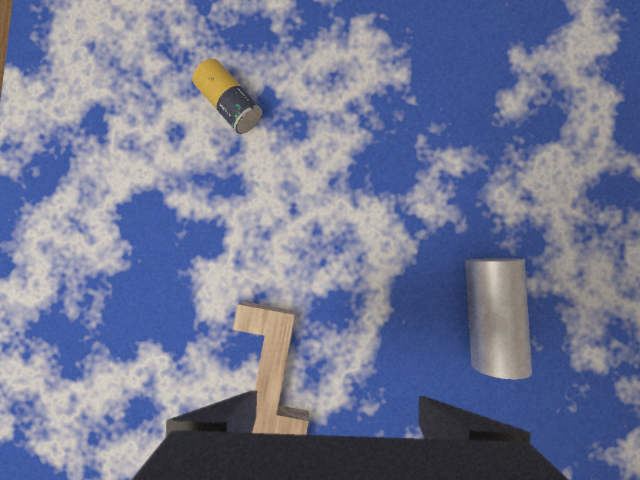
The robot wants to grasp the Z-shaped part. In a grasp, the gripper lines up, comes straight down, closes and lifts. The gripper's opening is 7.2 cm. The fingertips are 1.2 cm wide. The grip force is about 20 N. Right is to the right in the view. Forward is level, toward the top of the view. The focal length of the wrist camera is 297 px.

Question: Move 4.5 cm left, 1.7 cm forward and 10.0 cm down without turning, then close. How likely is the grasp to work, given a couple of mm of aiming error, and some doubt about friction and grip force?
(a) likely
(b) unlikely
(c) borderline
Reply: a
